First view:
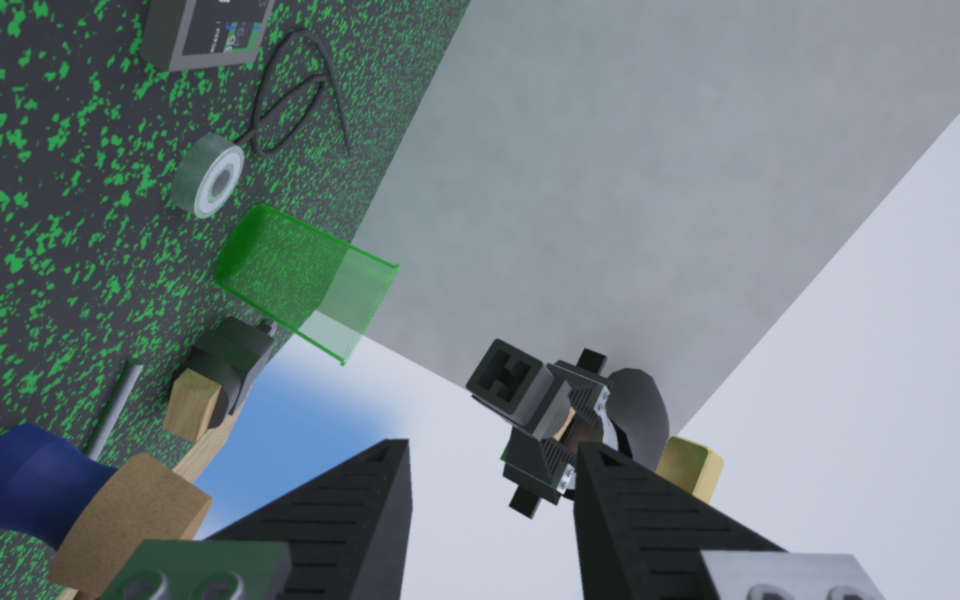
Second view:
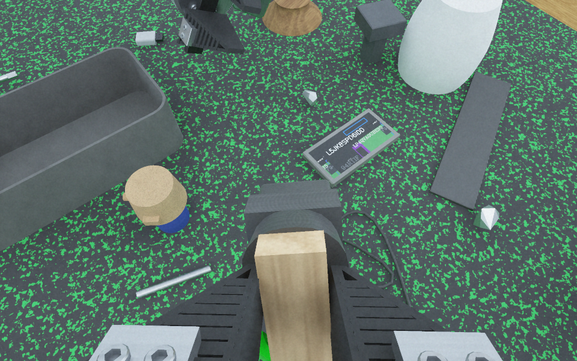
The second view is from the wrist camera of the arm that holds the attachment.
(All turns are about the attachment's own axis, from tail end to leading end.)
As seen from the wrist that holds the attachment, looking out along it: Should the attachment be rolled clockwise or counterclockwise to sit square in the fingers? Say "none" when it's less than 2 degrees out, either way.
clockwise
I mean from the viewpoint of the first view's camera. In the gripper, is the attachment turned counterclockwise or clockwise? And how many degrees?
clockwise, 5 degrees
